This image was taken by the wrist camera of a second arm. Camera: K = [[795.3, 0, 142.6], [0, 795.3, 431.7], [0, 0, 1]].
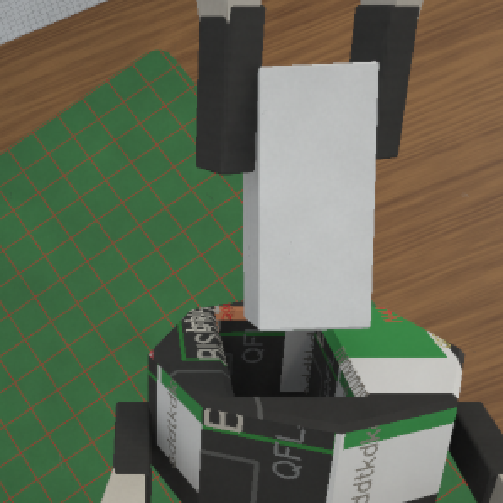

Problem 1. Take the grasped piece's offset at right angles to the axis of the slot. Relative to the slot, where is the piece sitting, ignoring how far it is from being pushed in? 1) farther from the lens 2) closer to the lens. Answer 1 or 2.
2

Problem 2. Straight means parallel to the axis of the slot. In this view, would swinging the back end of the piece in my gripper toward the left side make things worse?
Yes

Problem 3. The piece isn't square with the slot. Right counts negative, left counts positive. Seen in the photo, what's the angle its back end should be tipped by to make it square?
-5°

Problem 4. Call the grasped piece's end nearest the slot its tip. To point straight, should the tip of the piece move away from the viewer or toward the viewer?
away

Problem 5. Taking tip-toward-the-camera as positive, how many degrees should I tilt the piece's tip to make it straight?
-18 degrees

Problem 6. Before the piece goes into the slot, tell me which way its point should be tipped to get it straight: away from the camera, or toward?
Away

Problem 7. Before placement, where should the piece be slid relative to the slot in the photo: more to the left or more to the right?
It should be slid more to the left.

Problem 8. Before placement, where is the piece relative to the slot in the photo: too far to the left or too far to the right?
It's too far to the right.
